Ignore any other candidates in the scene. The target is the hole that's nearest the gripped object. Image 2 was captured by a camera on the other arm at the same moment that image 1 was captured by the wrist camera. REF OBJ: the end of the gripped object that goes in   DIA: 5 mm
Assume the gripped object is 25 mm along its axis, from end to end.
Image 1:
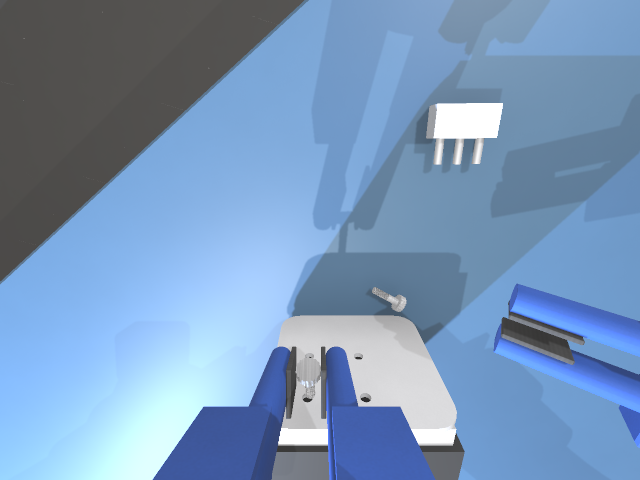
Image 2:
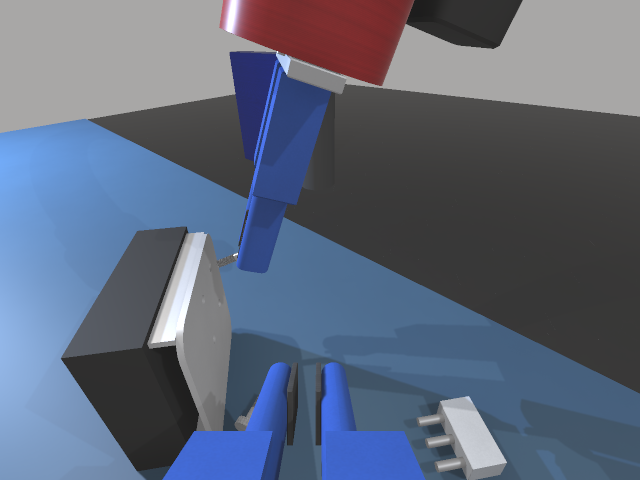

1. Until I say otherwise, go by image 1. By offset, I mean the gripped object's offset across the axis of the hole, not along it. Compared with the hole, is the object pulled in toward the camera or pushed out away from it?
Pulled in

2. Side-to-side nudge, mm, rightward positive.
-1.6 mm

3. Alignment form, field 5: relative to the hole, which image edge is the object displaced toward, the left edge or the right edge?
Right edge

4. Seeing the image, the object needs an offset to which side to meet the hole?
The left

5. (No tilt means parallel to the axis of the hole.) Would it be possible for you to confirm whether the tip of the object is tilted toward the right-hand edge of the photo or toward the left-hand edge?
It is tilted toward the right-hand edge.

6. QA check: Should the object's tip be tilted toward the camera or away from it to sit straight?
The tip should be tilted 18° toward the camera.

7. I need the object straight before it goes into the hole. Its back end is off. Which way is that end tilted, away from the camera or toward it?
Toward the camera.

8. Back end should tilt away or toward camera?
away
